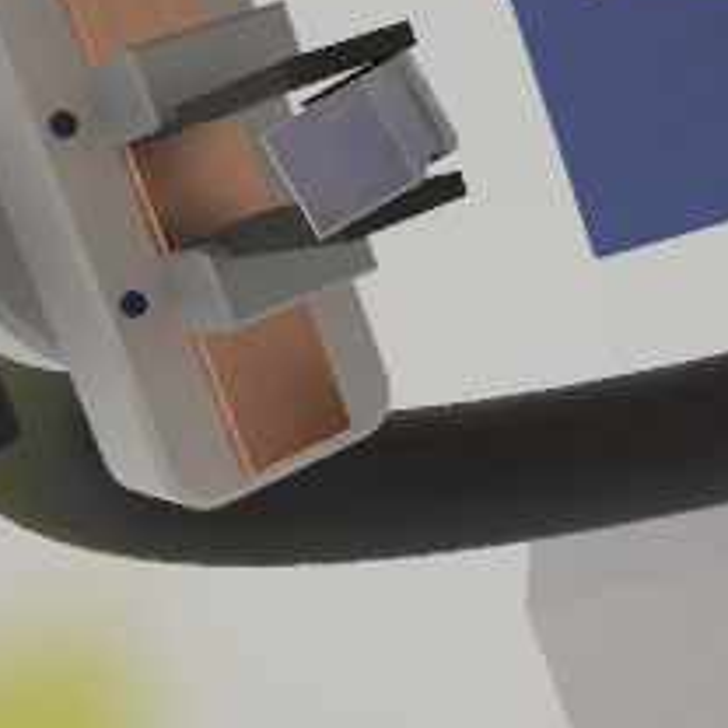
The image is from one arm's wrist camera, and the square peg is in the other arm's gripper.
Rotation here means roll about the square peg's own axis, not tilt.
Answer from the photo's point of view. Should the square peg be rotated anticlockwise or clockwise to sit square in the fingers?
Clockwise
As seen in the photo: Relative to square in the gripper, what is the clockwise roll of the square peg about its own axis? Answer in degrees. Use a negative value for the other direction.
-11
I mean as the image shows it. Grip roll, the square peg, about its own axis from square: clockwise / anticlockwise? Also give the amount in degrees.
Anticlockwise, 11°
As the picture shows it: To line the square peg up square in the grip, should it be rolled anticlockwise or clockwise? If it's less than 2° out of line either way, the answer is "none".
Clockwise
